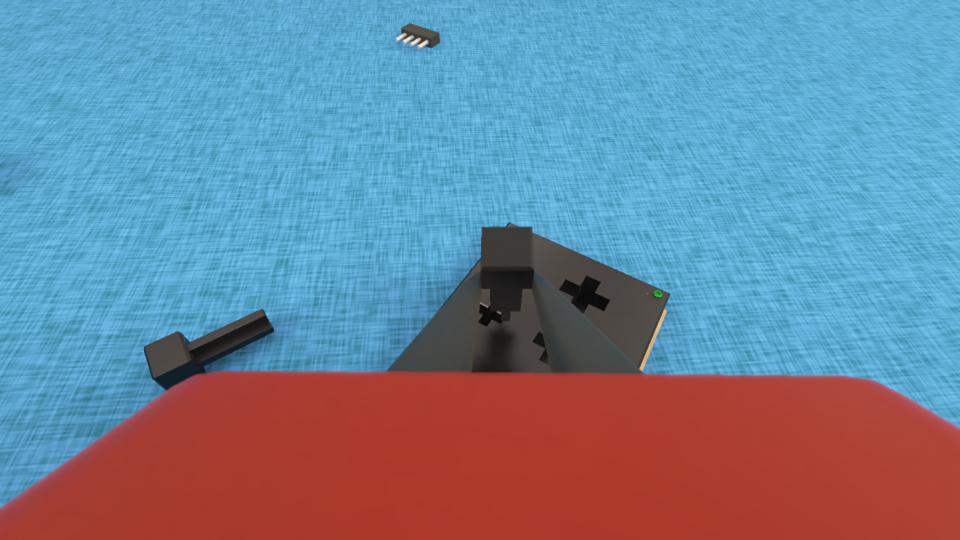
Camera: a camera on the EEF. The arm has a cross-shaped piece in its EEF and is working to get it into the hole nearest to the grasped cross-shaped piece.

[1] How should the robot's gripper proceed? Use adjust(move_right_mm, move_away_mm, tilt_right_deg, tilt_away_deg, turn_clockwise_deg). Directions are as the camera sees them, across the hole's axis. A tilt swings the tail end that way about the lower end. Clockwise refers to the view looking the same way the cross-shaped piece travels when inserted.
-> adjust(-6.7, 3.5, 3, 9, 30)
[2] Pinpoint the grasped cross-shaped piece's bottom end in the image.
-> (505, 307)
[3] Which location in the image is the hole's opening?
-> (489, 312)
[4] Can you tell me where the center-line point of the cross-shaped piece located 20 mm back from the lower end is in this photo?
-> (506, 285)
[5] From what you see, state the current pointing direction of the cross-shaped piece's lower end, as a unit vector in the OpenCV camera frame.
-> [0.03, 0.50, 0.87]
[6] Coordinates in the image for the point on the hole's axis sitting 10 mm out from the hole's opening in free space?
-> (491, 300)
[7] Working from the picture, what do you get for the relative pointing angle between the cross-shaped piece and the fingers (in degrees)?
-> 44.2
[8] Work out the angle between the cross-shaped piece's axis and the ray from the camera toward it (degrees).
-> 25.7
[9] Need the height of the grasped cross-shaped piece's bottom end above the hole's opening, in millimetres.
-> 11
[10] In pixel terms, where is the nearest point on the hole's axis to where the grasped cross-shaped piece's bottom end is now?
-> (491, 299)
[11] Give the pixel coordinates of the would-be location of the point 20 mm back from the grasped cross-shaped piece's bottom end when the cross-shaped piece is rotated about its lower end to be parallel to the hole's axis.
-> (509, 279)
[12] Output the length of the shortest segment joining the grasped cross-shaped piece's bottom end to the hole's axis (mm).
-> 8
